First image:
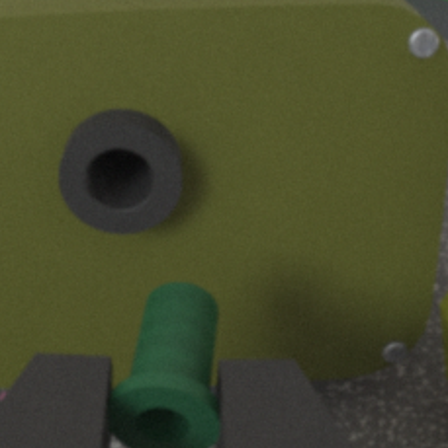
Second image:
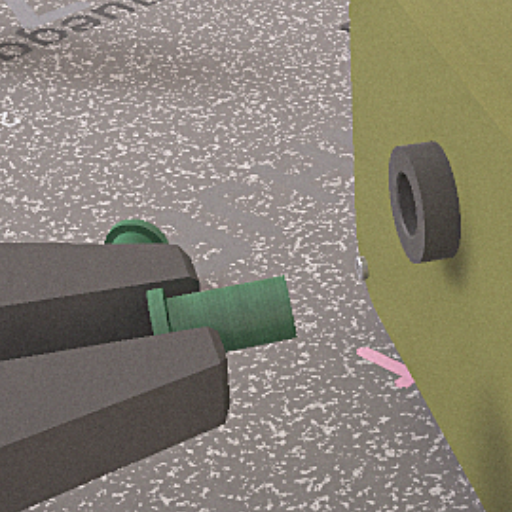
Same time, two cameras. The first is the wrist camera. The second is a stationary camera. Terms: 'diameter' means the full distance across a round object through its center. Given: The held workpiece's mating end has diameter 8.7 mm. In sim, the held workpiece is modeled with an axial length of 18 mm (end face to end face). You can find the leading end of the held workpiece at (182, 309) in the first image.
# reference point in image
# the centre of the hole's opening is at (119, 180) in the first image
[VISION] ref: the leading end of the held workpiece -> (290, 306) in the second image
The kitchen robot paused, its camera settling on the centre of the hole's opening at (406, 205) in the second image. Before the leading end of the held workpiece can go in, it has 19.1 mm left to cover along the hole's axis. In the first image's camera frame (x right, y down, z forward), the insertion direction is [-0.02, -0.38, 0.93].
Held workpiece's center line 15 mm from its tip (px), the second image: (179, 329)
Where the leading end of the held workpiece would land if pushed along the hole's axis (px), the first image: (181, 230)
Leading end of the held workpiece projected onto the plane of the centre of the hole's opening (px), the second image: (424, 282)
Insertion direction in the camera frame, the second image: [0.92, -0.17, 0.34]
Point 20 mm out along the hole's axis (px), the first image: (108, 258)
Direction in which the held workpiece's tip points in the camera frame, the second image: [0.96, -0.20, 0.19]

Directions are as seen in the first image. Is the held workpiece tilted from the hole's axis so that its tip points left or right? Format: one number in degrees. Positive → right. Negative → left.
6

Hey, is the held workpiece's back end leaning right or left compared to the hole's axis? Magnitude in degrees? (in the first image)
Left, 6°

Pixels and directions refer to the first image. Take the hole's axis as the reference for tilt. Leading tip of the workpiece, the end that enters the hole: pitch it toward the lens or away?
Away

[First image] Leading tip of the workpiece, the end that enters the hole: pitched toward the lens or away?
Toward the lens
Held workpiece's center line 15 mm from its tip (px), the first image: (166, 403)

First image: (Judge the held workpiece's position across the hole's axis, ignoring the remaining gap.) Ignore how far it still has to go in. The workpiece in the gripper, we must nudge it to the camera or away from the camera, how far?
To the camera, 7.1 mm.

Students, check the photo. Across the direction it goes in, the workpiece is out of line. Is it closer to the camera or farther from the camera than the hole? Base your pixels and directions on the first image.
Farther
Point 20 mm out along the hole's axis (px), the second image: (266, 227)

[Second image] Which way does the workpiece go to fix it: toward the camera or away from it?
Away from the camera, 2.4 mm.

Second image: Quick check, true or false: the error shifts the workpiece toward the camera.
True
